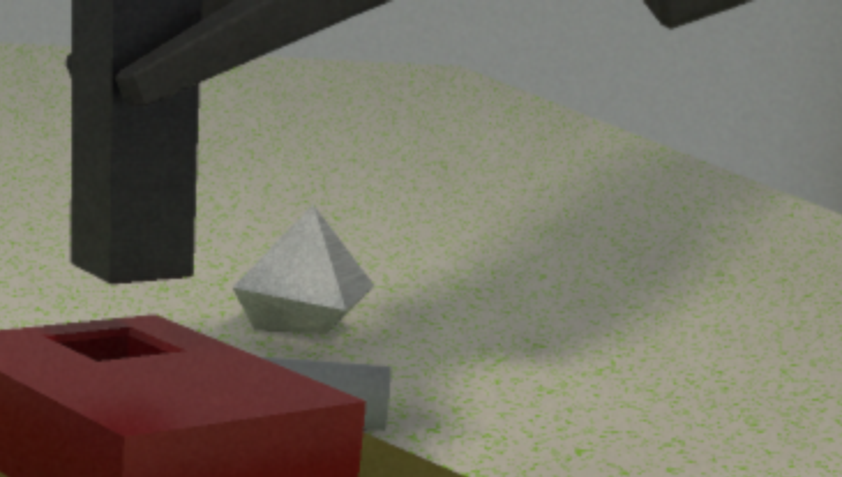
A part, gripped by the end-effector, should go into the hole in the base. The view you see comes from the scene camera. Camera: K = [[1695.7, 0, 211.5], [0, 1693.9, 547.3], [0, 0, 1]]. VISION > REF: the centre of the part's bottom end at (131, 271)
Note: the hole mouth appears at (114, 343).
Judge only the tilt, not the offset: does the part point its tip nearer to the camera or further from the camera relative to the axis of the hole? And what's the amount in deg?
1° further
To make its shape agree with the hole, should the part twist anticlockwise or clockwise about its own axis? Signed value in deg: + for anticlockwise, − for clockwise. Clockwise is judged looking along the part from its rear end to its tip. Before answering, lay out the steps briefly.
Across its tip, its midline runs from (92, 274) to (170, 268)
Matched to the hole, that would run from (94, 275) to (167, 267)
So it's rolled about 7° clockwise
=> 7
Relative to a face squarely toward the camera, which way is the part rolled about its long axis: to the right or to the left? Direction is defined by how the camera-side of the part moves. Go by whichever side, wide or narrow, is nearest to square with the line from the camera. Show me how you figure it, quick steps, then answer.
Across its tip, its midline runs from (92, 274) to (170, 268)
Square to the camera, that would run from (88, 270) to (174, 272)
So it's rolled about 26° to the right
=> right
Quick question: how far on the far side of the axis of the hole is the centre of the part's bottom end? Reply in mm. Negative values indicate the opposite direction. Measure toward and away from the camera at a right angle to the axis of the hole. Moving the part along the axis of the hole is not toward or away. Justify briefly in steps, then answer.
Tip at (131, 271), hole at (114, 343)
Gap along the axis ≈ 18.5 mm
Pushed straight in, it lands at (128, 350)
Its miss has a component of 6.1 px nearer to the camera
Scale that way ≈ 1.09 px/mm
Offset = 6.1 / 1.09 = 5.6 mm
=> -5.6
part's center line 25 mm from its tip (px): (133, 160)
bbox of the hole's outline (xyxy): [51, 328, 178, 359]
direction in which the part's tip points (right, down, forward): [-0.04, 0.92, 0.38]
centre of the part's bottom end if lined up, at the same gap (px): (117, 265)
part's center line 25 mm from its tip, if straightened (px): (136, 160)
